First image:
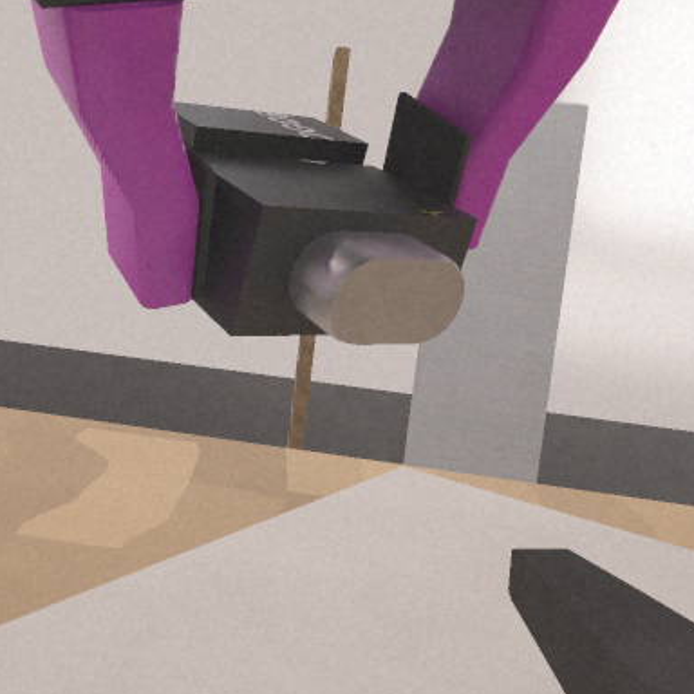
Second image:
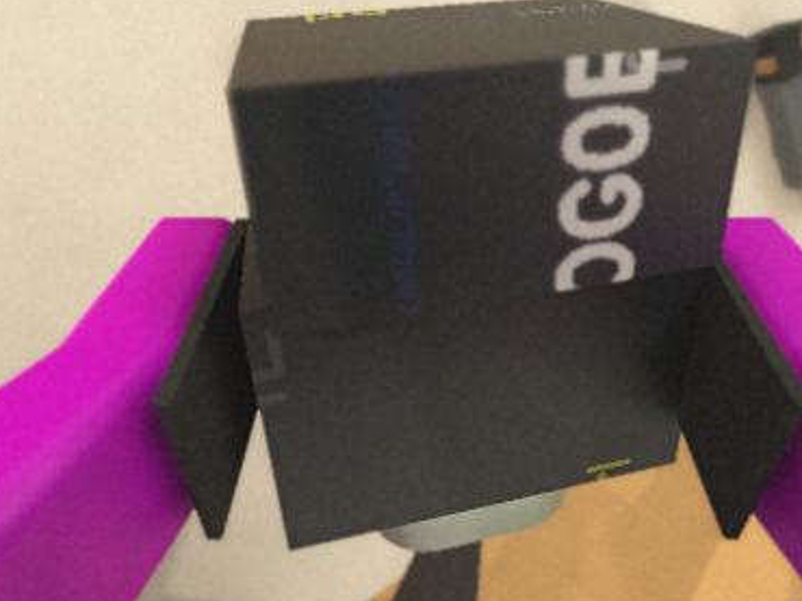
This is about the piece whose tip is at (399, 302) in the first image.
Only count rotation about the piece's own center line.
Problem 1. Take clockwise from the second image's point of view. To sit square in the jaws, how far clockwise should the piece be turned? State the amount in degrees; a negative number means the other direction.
13

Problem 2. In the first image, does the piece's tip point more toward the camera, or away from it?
Toward

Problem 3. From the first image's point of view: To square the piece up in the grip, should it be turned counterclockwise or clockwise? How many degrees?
13° counterclockwise
